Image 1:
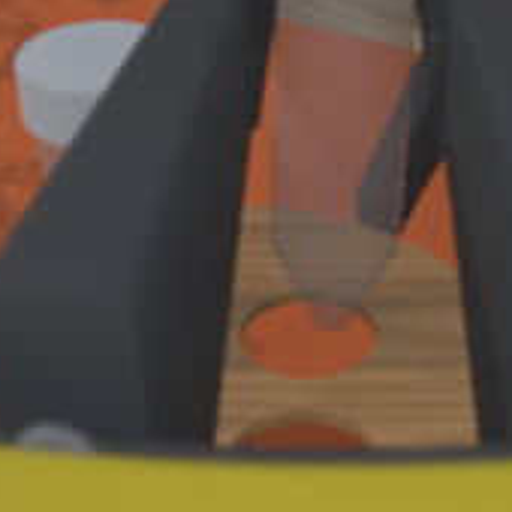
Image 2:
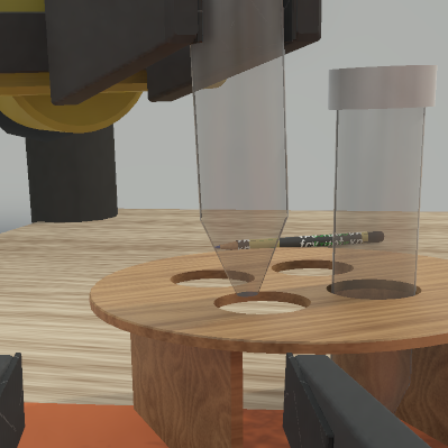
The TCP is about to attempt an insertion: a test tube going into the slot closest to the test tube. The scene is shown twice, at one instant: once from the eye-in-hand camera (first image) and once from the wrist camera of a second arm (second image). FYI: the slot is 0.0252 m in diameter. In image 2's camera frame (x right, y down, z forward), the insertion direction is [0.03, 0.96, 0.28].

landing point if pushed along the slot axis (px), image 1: [331, 332]
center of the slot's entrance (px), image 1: [308, 332]
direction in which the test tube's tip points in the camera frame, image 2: [0.07, 0.95, 0.29]
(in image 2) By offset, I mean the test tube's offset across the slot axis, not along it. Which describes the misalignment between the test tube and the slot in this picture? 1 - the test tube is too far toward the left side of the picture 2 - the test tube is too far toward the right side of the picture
1
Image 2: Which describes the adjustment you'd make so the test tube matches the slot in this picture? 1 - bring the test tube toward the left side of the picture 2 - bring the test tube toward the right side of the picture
2
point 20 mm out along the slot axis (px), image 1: [306, 247]
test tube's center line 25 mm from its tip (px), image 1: [335, 212]
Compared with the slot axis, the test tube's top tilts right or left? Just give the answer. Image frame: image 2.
left
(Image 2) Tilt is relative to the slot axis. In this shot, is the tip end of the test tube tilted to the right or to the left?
It's tilted to the right.
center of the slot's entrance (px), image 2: [262, 302]
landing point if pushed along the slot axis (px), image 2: [247, 303]
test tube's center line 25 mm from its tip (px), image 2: [243, 197]
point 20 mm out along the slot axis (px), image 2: [262, 225]
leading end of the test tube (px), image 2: [247, 294]
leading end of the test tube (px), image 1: [330, 322]
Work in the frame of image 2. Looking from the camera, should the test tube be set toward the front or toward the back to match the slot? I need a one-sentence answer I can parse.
It should be set toward the back.
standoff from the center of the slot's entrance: 0.26 cm
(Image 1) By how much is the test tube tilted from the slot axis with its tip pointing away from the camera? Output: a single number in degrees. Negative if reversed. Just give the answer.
0.0
